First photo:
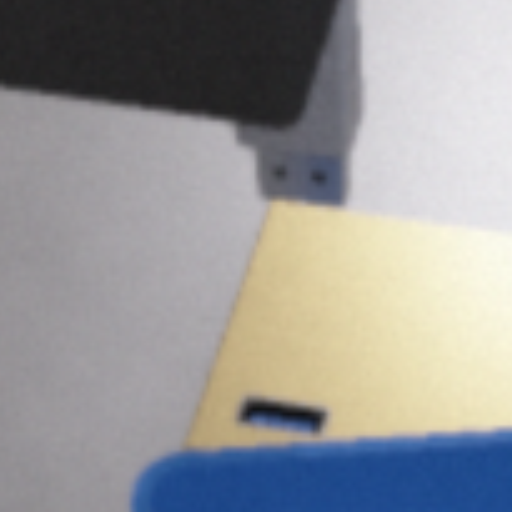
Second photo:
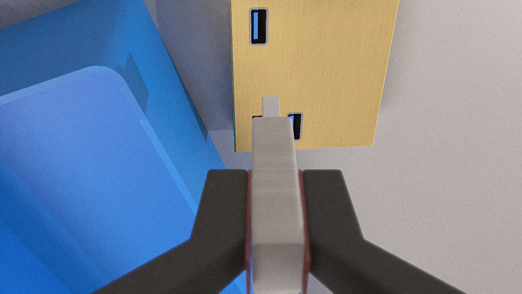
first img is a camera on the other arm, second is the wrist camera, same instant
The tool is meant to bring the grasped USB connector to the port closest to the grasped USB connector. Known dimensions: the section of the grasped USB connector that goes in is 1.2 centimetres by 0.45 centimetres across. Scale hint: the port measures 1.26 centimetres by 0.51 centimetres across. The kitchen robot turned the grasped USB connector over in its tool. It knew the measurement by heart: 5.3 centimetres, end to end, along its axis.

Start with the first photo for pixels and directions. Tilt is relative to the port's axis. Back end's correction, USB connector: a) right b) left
a
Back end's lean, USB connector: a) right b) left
b
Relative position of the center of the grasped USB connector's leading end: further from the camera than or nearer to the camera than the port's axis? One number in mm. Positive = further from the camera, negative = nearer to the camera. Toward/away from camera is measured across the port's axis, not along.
-1.3
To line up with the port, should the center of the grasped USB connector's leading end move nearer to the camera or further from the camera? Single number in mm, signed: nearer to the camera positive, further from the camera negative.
-1.3
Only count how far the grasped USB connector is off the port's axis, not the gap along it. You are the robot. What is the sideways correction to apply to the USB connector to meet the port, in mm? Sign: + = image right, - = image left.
-3.6 mm
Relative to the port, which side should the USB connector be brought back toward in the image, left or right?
Left
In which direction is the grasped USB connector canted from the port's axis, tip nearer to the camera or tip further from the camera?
further
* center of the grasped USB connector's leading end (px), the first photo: [305, 193]
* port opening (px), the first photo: [282, 415]
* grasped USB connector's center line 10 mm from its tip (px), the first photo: [301, 139]
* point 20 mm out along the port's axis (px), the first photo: [281, 321]
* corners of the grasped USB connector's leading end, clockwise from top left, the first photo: [266, 176], [352, 187], [345, 210], [258, 199]
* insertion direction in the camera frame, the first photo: [-0.04, 0.70, 0.71]
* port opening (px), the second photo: [258, 26]
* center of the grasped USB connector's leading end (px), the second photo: [270, 114]
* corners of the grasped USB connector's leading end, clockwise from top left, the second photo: [262, 96], [278, 95], [277, 132], [261, 132]
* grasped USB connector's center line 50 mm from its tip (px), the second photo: [276, 255]
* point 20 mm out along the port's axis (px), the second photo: [263, 56]
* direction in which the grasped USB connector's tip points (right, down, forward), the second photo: [-0.01, -0.60, 0.80]
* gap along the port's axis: 45.7 mm
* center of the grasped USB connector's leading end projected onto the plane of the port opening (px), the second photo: [257, 37]
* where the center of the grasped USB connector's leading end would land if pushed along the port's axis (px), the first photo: [307, 422]
